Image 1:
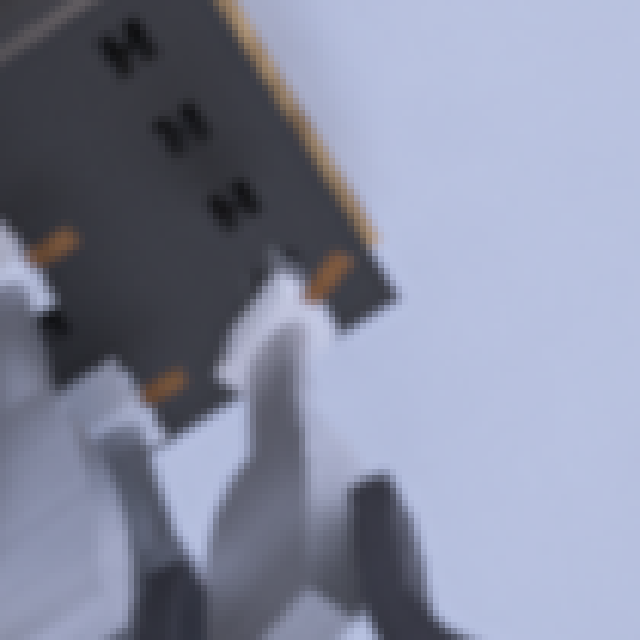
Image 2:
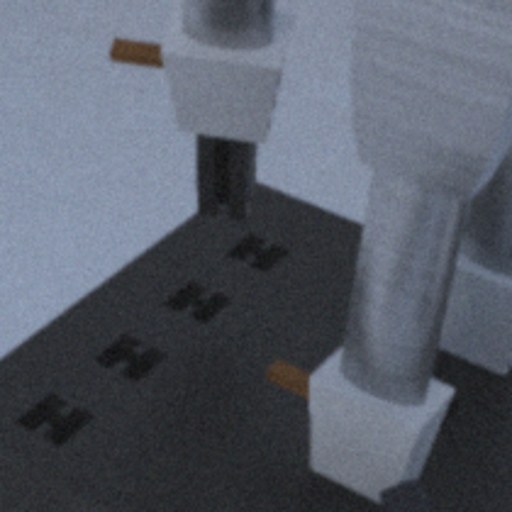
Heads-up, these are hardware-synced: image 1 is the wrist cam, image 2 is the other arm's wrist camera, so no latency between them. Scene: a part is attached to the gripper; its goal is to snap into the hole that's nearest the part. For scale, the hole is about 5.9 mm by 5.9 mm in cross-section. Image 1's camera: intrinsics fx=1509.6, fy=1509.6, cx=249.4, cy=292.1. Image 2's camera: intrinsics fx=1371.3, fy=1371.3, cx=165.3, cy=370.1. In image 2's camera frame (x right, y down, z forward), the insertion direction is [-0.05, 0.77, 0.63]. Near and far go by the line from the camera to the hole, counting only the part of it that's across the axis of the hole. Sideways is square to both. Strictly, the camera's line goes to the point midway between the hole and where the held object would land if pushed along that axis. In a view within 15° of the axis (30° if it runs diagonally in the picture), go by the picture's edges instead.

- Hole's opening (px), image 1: [234, 205]
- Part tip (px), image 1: [274, 275]
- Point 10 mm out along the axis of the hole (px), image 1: [254, 244]
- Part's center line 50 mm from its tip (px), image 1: [282, 464]
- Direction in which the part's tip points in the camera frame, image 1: [0.00, -0.35, 0.94]
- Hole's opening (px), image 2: [197, 302]
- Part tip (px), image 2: [226, 200]
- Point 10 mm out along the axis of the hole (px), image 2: [203, 228]
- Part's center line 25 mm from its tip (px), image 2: [228, 30]
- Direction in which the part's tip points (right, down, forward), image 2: [0.03, 0.54, 0.84]
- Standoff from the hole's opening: 12 mm
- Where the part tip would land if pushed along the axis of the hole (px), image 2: [218, 285]
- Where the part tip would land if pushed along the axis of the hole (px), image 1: [250, 229]
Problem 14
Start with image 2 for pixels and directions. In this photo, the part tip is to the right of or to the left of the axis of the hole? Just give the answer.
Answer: Right
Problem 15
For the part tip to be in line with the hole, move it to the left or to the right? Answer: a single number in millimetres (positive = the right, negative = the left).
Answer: -2
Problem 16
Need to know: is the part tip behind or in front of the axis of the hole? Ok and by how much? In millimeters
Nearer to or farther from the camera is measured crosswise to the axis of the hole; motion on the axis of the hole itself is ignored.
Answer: Behind, 4 mm
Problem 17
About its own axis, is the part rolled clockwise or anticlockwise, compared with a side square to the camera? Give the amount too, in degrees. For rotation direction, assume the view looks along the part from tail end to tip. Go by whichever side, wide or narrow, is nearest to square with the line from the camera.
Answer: Clockwise, 11.0 degrees
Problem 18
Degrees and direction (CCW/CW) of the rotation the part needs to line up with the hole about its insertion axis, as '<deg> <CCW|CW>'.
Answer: 22.9 CW
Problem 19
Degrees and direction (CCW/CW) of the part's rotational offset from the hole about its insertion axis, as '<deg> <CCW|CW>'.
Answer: 22.9 CCW
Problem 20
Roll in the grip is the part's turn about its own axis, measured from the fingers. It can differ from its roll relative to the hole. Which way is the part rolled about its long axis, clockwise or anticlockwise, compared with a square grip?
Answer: Anticlockwise
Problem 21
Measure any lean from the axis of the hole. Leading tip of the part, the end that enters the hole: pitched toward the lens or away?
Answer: Away
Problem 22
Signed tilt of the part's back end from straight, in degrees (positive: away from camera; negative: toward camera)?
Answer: -18.3°
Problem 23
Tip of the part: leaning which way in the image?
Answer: Right
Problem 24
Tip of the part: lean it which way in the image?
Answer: Left
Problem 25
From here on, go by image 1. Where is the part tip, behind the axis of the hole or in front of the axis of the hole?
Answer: Behind
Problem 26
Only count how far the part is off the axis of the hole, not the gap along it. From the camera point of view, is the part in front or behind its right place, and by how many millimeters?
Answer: Behind, 4 mm
